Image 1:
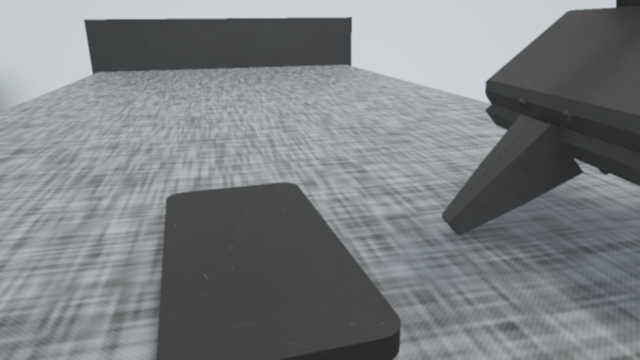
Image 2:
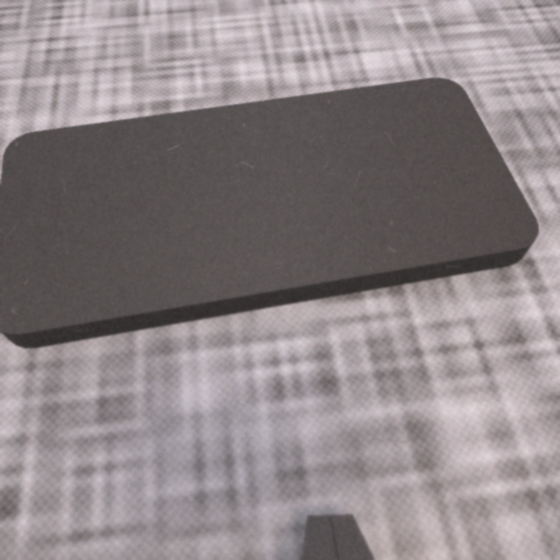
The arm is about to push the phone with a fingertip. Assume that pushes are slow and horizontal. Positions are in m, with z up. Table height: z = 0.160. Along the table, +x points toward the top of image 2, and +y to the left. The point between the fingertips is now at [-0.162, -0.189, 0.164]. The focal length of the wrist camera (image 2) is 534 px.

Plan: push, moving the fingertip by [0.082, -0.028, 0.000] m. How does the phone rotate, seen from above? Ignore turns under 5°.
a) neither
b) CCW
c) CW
b

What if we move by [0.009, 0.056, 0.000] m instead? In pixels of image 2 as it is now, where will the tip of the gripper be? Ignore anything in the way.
[64, 484]
